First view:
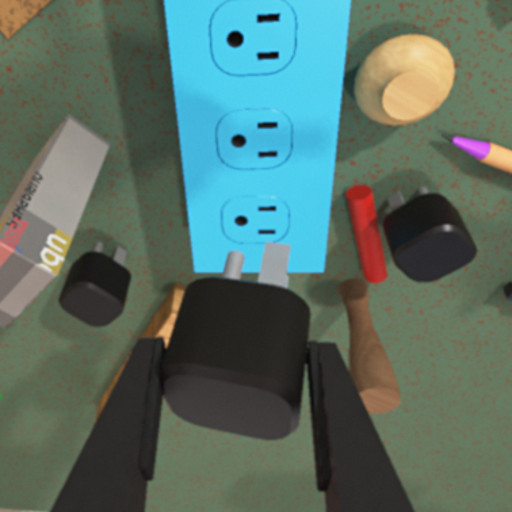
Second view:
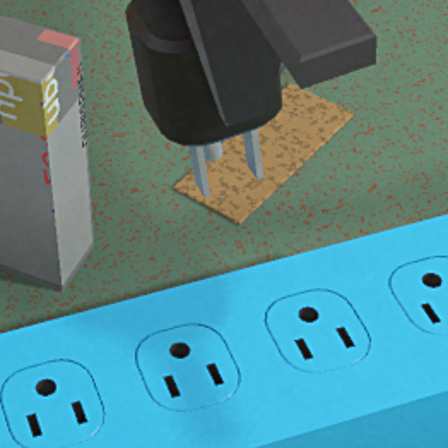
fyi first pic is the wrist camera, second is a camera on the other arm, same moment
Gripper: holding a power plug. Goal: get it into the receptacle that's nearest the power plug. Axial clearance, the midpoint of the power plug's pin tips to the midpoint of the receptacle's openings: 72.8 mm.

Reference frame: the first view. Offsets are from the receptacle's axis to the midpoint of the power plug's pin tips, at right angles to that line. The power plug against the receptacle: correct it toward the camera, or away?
away
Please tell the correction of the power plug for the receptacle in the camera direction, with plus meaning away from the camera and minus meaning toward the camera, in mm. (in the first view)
+7 mm
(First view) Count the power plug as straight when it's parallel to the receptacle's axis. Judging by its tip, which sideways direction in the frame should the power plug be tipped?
Left
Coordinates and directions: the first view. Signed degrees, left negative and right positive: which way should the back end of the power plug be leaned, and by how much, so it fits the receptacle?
+9.7°
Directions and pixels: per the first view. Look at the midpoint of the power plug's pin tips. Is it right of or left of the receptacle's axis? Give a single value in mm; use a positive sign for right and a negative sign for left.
1
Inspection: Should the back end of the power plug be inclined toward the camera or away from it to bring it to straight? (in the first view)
The back end should be inclined 6.3° toward the camera.
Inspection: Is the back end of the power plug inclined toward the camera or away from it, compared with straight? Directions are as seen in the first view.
The back end is inclined 6.3° away from the camera.
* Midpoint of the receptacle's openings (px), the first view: (254, 140)
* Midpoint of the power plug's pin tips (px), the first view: (258, 257)
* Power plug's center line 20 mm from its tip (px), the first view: (245, 320)
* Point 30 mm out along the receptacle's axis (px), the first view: (254, 185)
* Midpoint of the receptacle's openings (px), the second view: (187, 366)
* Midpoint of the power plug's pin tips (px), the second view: (221, 169)
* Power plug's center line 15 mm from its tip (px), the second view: (213, 115)
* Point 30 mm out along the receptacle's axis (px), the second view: (189, 296)
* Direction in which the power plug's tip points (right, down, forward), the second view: [0.20, 0.73, 0.65]
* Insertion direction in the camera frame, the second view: [0.04, 0.65, 0.76]
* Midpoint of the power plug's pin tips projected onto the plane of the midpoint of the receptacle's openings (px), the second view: (210, 361)
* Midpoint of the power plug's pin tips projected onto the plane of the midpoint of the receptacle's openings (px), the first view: (255, 124)
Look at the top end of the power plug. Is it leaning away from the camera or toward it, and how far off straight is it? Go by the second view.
Away from the camera, 6.6 degrees
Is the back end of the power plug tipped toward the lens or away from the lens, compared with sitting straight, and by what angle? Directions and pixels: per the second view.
Away from the lens, 6.6°
